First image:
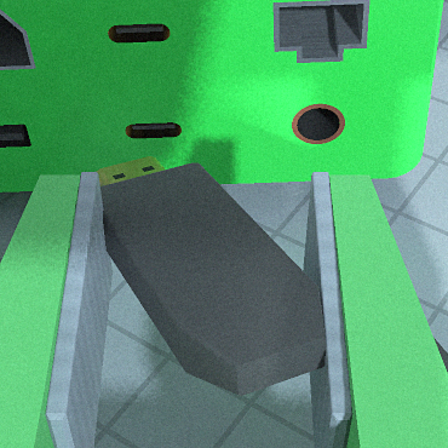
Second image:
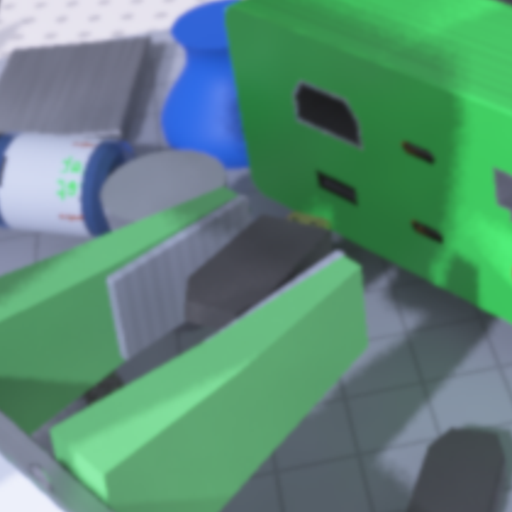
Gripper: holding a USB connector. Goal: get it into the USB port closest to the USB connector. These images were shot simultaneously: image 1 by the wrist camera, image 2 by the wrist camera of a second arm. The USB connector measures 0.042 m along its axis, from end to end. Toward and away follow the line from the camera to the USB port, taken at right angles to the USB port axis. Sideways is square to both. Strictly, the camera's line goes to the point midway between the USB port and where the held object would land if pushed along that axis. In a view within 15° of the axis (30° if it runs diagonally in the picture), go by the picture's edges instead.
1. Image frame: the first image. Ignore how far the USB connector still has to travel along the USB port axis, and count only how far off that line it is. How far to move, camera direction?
0.7 mm away from the camera.
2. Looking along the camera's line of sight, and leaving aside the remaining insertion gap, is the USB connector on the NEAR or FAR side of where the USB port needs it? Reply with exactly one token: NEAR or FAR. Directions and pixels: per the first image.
NEAR
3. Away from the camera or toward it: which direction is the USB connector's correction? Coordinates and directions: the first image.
Away from the camera.
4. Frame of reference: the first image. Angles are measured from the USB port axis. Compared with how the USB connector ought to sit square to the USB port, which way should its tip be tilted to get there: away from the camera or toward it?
Toward it
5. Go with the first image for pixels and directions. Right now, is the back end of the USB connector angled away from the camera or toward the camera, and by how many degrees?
Toward the camera, 21 degrees
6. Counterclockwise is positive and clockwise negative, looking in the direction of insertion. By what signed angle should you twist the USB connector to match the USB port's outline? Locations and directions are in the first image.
+3°
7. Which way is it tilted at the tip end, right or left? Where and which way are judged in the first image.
left
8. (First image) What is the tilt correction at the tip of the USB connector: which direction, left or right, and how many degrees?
Right, 21°
